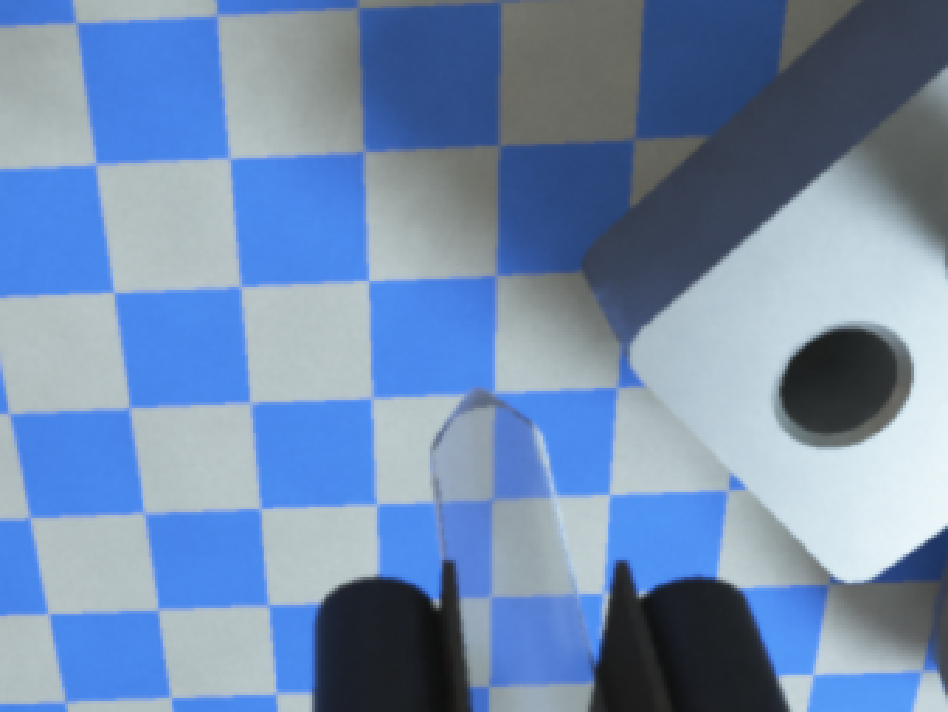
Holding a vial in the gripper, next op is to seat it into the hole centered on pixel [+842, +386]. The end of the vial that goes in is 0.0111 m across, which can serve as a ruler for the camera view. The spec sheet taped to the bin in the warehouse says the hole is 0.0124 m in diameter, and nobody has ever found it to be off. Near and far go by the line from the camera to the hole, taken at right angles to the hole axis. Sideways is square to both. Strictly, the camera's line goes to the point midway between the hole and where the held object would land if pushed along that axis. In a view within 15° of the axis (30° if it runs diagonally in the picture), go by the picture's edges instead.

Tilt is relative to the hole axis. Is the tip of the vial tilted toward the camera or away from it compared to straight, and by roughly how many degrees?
Toward the camera, 8°

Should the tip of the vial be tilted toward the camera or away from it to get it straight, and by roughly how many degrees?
Away from the camera, 8°

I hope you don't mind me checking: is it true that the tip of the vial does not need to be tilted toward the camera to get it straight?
Yes

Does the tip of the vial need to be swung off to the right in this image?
No.

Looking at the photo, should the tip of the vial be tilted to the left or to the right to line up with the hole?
To the left.

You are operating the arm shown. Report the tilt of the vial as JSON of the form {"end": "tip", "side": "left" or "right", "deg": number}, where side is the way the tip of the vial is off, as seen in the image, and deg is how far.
{"end": "tip", "side": "right", "deg": 4}

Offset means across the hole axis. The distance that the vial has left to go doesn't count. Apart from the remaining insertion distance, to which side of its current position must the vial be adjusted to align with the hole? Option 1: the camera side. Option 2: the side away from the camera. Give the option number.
2

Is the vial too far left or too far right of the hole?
left

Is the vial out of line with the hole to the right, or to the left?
left
